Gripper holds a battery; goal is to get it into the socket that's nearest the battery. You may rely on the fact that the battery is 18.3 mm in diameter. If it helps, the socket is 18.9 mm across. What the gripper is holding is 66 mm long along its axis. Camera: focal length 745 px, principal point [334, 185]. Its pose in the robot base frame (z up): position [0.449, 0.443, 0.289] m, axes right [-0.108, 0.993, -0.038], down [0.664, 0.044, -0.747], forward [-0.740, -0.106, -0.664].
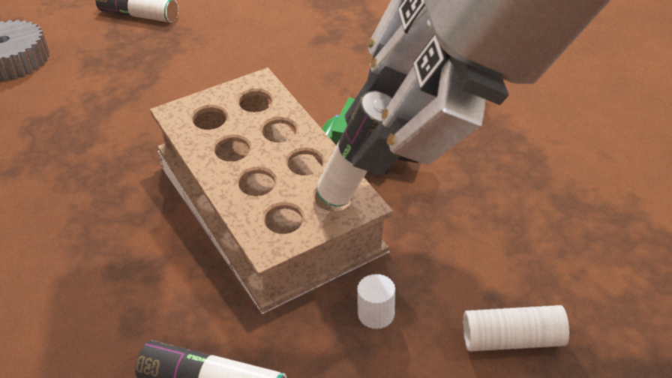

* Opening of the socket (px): [333, 195]
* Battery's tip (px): [333, 191]
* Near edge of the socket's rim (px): [333, 210]
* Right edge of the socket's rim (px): [352, 196]
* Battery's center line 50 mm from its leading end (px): [368, 128]
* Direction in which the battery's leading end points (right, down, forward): [-0.31, 0.57, 0.76]
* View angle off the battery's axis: 40°
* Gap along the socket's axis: 6 mm
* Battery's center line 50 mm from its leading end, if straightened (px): [335, 115]
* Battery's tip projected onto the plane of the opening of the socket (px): [333, 200]
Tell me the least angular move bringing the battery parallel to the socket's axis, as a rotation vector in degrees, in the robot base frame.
[18, -4, -1]
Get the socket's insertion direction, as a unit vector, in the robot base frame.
[-0.08, -0.06, -0.99]
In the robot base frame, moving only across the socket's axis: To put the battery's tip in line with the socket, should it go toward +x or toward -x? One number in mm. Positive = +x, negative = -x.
-3
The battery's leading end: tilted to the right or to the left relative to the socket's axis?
Left
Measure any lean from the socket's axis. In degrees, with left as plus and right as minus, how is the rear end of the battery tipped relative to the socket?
-17°
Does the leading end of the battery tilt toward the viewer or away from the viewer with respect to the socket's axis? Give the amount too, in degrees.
Away, 6°
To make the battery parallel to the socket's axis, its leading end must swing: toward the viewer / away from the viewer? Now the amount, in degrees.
Toward, 6°
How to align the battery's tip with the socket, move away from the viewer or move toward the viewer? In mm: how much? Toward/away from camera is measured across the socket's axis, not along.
Away, 3 mm
